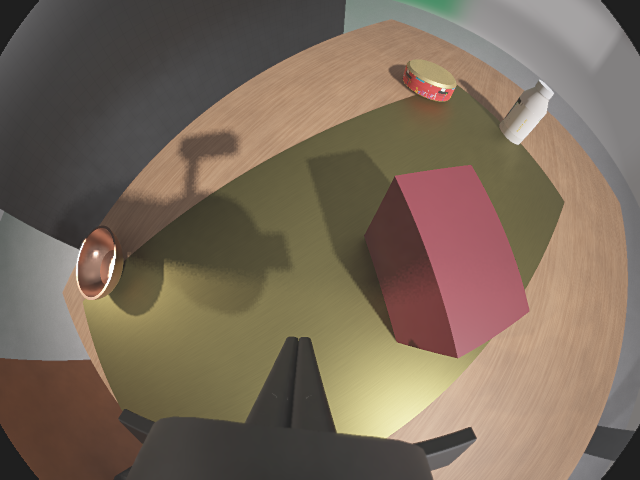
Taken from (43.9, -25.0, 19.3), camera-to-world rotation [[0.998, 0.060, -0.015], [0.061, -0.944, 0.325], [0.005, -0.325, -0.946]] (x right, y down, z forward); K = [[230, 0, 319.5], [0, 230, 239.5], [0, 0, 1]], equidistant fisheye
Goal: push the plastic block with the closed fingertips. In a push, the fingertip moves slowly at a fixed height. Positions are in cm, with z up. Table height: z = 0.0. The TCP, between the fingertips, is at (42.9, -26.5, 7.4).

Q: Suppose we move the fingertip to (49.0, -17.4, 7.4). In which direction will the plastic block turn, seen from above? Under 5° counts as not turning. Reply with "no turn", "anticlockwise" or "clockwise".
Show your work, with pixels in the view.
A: The push goes from (299, 342) to (407, 191).
In the view, it goes mostly up.
The center of mass is at (435, 266). Projected to the push's height, it's at (454, 257).
The push's line passes left of the center of mass.
Pushing up, left of the center of mass, turns it clockwise.
Answer: clockwise

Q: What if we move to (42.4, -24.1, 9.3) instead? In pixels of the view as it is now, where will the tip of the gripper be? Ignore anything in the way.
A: (287, 293)

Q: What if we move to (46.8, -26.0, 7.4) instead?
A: (374, 337)

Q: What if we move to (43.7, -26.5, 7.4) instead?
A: (314, 344)

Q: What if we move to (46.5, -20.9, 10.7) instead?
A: (386, 216)
